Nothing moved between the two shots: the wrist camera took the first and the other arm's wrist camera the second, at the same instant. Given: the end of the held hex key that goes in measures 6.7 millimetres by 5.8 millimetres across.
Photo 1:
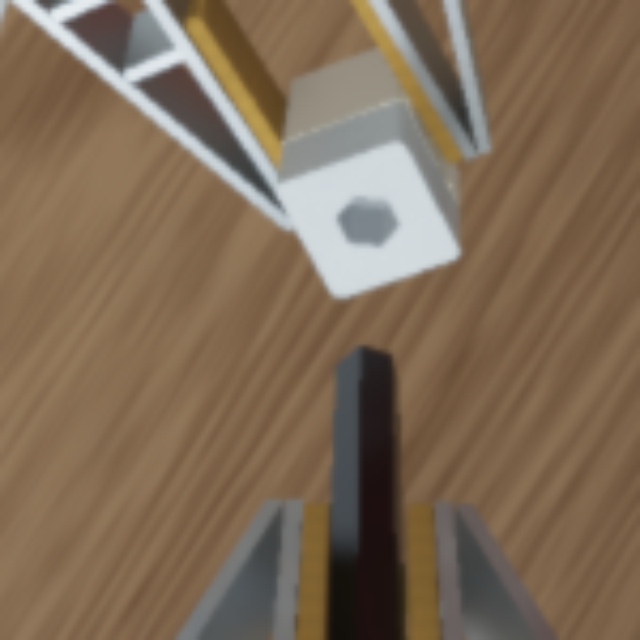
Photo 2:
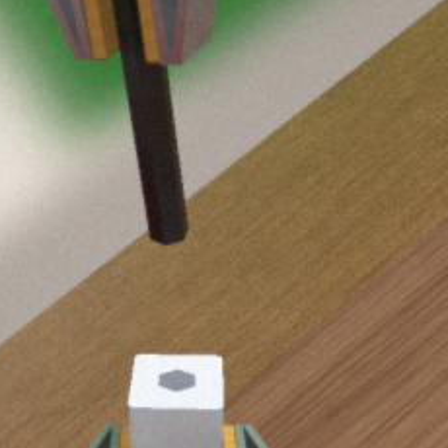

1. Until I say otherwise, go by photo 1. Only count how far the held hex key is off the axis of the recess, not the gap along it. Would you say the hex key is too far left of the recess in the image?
No

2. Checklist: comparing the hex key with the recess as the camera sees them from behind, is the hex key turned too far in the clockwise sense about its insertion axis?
Yes

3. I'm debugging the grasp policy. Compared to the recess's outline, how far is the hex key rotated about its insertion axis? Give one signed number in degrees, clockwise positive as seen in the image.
11°

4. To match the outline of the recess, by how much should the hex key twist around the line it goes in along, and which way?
Anticlockwise, 11°.

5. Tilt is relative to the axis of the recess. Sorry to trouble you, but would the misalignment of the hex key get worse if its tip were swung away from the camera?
Yes

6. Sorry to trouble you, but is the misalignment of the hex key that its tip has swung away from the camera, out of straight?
Yes
